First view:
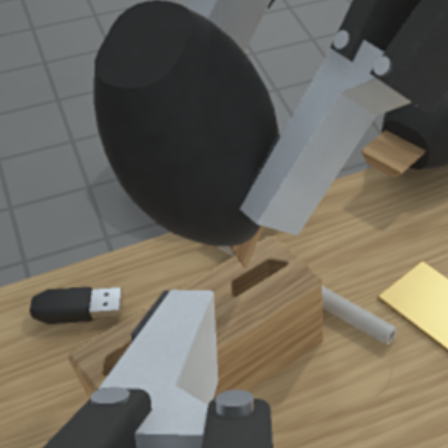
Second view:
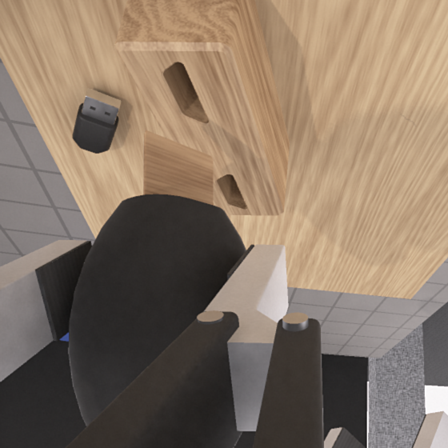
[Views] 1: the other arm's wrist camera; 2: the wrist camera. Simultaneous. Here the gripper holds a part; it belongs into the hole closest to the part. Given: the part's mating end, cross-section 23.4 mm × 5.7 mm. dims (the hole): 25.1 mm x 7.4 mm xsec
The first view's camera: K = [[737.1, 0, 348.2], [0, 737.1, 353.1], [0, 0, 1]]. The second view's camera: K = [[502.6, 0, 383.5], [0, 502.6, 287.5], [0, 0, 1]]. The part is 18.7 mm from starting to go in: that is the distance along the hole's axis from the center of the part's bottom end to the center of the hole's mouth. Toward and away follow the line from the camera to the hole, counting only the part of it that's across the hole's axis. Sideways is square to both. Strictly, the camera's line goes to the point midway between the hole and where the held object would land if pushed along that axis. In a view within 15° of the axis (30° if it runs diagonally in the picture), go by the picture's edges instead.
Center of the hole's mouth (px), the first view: (255, 274)
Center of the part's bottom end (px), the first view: (251, 239)
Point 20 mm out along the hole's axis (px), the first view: (250, 236)
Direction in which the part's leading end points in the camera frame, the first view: [0.16, 0.38, 0.91]
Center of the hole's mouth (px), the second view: (184, 96)
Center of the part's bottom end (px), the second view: (175, 146)
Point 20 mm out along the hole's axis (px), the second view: (174, 149)
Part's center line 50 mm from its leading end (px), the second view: (174, 319)
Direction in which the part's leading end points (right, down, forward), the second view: [-0.05, -0.99, 0.12]
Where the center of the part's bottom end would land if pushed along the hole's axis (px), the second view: (184, 96)
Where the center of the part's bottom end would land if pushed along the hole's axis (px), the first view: (255, 274)

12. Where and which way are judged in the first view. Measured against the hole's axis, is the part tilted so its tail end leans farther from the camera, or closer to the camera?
Closer

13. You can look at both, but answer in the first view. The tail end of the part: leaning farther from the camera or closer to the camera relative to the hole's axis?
Closer

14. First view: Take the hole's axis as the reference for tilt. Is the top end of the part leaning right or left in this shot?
Left.

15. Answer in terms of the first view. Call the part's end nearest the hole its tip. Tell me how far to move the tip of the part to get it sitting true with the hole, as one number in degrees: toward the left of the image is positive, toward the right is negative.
12°

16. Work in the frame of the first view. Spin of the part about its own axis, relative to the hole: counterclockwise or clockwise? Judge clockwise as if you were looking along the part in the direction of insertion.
Counterclockwise
